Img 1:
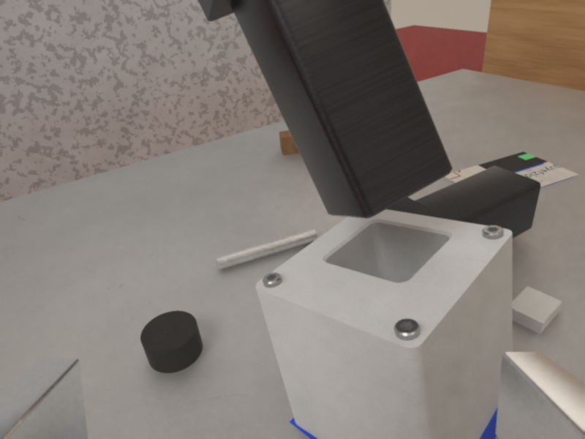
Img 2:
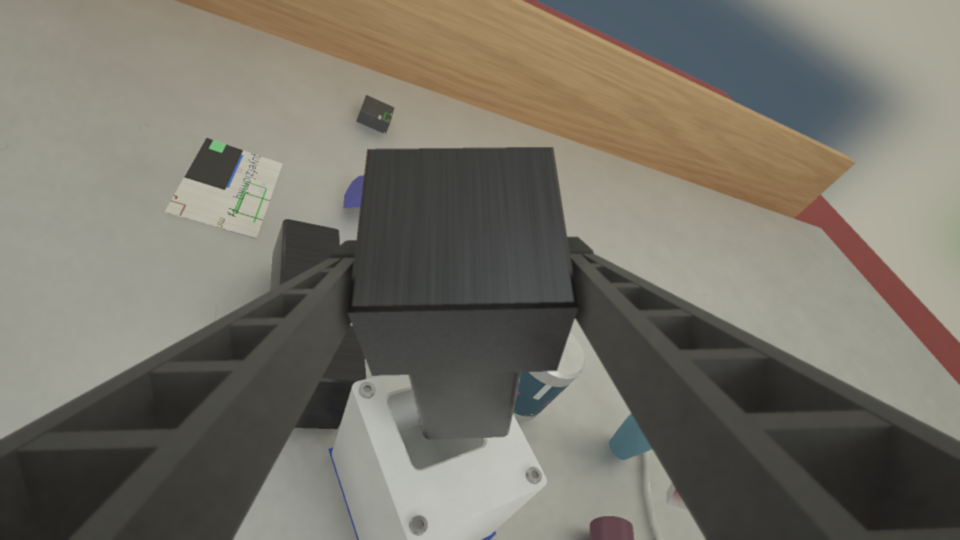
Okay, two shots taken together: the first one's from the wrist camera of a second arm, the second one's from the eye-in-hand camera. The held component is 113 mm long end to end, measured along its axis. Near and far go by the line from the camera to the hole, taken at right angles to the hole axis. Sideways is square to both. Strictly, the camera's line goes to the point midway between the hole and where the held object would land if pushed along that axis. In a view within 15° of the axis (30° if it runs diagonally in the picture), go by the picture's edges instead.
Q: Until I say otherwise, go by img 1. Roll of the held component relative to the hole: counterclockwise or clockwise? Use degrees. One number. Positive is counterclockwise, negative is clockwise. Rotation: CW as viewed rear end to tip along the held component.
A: -23.8

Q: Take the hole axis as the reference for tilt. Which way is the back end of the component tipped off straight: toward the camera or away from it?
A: The back end is tipped away from the camera.

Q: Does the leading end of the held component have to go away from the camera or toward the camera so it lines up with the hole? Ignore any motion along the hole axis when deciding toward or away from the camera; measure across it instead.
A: away

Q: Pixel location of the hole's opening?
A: [386, 246]

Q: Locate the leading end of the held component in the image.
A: [387, 195]

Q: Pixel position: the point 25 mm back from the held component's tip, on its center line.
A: [356, 126]

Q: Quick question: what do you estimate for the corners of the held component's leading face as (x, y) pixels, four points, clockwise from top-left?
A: [330, 215], [400, 177], [453, 171], [369, 218]

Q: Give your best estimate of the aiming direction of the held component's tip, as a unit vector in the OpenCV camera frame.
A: [0.43, 0.89, 0.16]

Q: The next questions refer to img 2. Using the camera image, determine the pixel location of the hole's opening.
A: [436, 419]

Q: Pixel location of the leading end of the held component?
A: [465, 397]

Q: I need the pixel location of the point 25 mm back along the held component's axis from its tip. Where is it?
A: [464, 372]

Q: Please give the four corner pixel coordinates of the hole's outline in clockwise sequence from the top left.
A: [385, 395], [454, 375], [487, 443], [415, 470]

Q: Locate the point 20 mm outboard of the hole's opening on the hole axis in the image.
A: [449, 397]

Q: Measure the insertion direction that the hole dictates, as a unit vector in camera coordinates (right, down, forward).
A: [-0.32, 0.64, 0.70]

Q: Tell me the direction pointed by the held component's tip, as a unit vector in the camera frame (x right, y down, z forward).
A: [-0.02, 0.56, 0.83]

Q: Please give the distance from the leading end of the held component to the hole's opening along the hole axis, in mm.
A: 23

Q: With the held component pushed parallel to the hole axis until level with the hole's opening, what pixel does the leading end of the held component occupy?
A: [449, 422]

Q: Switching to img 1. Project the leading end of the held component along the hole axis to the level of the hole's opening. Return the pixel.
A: [394, 253]
